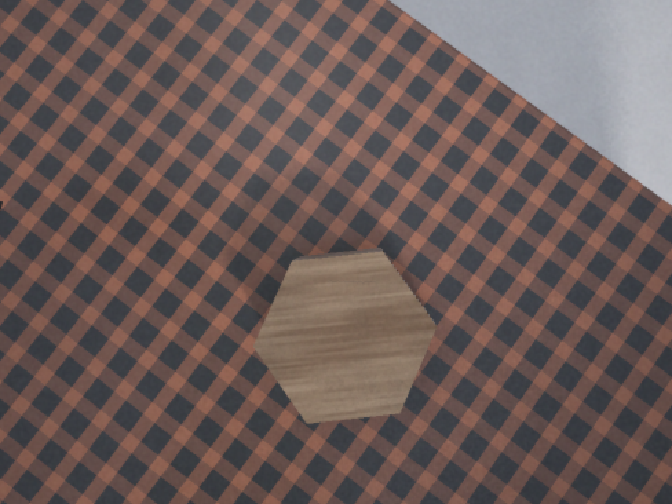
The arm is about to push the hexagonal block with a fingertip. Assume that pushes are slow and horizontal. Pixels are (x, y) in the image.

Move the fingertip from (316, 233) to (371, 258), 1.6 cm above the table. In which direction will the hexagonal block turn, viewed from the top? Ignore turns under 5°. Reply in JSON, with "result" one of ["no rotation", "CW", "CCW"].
{"result": "CW"}
